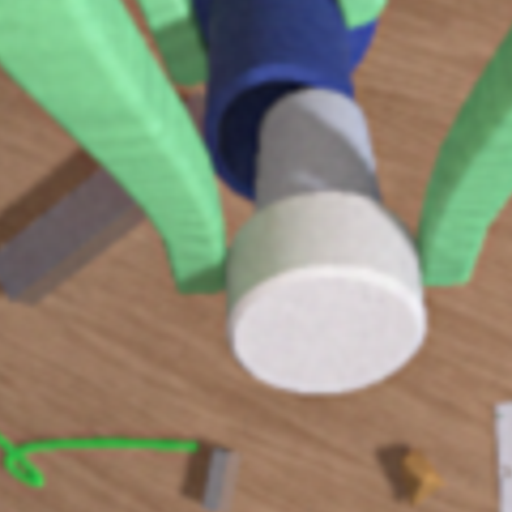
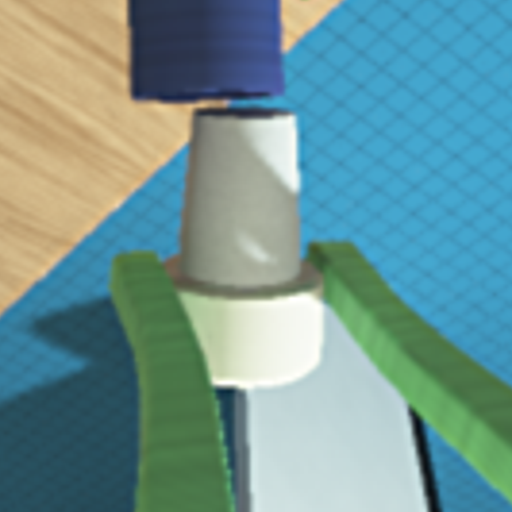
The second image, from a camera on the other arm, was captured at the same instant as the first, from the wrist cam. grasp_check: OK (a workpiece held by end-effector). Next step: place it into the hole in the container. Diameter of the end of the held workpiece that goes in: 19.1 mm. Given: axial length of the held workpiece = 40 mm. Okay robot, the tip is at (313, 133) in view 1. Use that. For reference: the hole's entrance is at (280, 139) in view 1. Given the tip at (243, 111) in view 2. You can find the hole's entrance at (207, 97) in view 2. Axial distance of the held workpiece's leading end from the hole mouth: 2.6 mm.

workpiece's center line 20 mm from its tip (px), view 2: (239, 236)

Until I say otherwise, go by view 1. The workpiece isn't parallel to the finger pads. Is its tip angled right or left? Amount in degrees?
1° left
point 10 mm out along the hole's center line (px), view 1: (280, 175)

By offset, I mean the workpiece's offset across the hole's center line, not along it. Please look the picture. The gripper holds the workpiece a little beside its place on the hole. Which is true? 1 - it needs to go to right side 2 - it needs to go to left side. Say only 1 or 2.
2
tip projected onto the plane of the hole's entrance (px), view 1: (312, 124)

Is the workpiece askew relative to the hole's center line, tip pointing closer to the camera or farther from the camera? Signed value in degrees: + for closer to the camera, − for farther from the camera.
11

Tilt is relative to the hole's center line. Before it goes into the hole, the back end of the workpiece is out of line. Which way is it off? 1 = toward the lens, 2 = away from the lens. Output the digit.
2
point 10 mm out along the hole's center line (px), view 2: (209, 160)
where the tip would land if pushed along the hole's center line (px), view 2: (242, 95)

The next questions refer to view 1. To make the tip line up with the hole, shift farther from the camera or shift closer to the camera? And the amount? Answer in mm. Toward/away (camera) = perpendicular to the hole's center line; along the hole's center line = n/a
2.2 mm farther
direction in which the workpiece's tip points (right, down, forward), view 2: [0.02, -0.99, -0.13]

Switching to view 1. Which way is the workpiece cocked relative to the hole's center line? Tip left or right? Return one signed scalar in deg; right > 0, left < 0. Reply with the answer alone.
0
